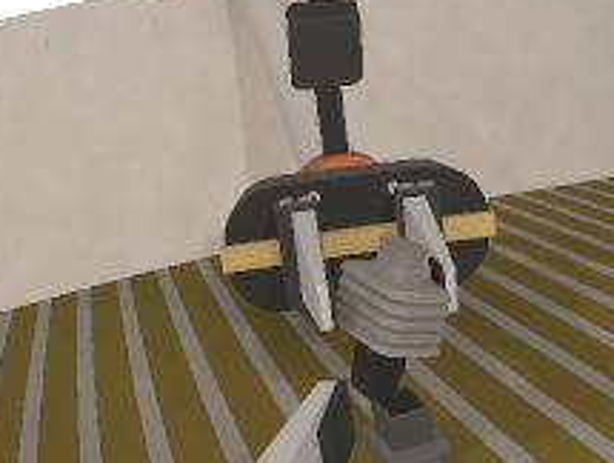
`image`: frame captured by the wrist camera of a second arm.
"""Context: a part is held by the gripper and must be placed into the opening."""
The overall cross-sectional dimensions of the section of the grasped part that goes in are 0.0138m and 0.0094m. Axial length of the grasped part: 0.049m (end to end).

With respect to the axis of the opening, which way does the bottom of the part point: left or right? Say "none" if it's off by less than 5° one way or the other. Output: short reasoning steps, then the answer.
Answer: Bottom at (372, 392)
30 mm back along its center line: (390, 303)
If it were straight, that would be at (360, 305)
The difference has a component of 30.0 px right
At about 3.25 px/mm, that's 30.0 / 3.25 = 9.2 mm
Its rear end leans asin(9.2 / 30) = 18° that way, so its bottom points left
Final answer: left
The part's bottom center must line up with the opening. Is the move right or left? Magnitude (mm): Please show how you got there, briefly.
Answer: Bottom at (372, 392), opening at (399, 401)
Gap along the axis ≈ 2.9 mm
Pushed straight in, it lands at (373, 400)
Its miss has a component of 25.4 px left
Scale that way ≈ 3.1 px/mm
Offset = 25.4 / 3.1 = 8.2 mm
Final answer: 8.2 mm right
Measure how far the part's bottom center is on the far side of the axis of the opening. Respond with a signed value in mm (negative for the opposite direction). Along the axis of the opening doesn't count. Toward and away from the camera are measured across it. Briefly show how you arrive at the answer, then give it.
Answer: Bottom at (372, 392), opening at (399, 401)
Gap along the axis ≈ 2.9 mm
Pushed straight in, it lands at (373, 400)
Its miss has a component of 4.7 px away from the camera
Scale that way ≈ 1.46 px/mm
Offset = 4.7 / 1.46 = 3.2 mm
Final answer: 3.2
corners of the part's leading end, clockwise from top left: (350, 384), (373, 383), (394, 399), (371, 401)
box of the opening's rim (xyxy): [377, 388, 421, 414]
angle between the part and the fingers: 92°
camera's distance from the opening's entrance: 24.2 cm
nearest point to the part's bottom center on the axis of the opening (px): (398, 393)
